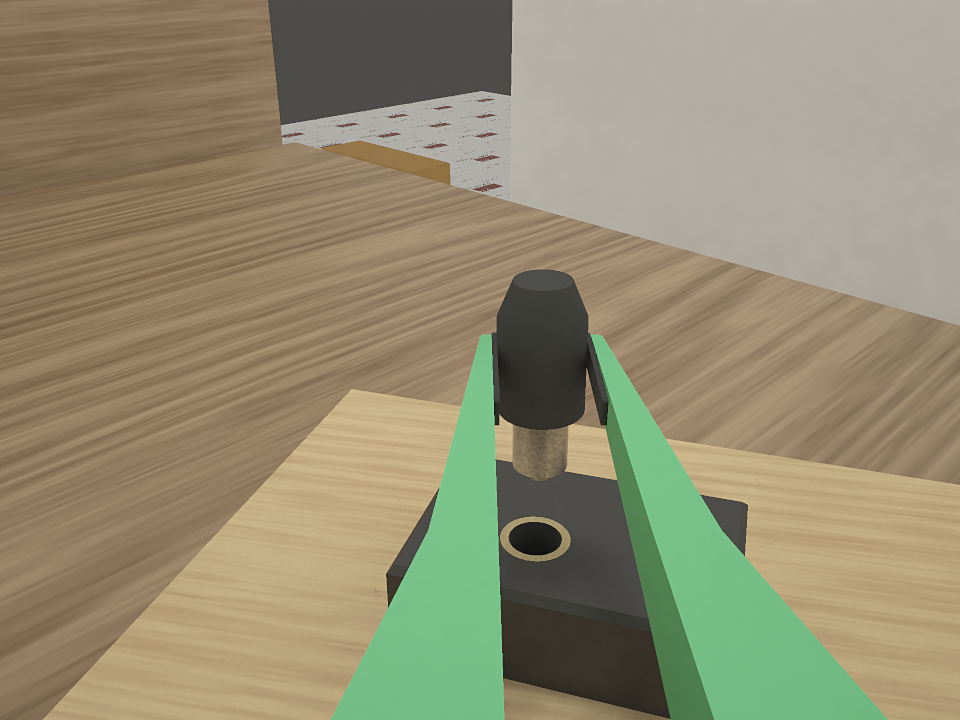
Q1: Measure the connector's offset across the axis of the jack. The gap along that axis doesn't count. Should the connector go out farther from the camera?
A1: Yes
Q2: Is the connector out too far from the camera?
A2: No
